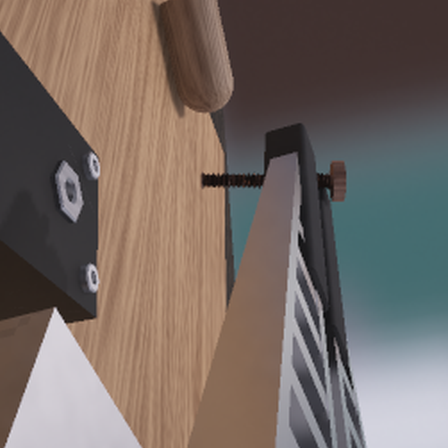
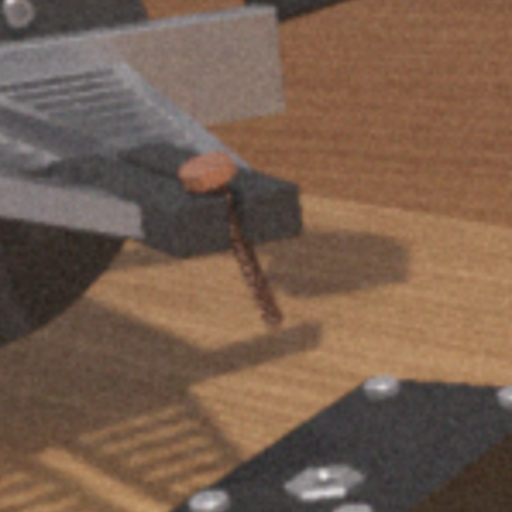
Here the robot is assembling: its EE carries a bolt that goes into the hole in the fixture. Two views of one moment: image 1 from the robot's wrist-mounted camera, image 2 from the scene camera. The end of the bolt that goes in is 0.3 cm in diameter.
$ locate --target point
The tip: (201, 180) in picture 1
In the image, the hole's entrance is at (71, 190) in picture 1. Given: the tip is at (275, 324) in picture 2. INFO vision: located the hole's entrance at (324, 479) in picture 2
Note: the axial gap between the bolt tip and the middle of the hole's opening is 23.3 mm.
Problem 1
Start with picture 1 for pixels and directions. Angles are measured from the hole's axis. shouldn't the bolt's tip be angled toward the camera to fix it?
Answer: no
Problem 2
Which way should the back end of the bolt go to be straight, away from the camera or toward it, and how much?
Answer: Toward the camera, 9 degrees.
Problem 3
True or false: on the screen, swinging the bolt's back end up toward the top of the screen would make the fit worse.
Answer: False
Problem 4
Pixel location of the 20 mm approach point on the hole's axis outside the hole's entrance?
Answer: (180, 168)
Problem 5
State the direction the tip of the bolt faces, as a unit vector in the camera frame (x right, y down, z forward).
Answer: [-1.00, -0.01, -0.04]
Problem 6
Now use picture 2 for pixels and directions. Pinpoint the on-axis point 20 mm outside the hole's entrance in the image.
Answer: (299, 344)
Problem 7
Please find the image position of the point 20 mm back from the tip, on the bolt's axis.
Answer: (218, 196)
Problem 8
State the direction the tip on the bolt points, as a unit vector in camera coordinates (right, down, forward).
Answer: [0.29, 0.78, 0.56]
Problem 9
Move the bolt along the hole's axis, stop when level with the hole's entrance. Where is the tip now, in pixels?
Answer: (305, 482)
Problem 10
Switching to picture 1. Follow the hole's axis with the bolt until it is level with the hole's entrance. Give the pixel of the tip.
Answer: (74, 205)
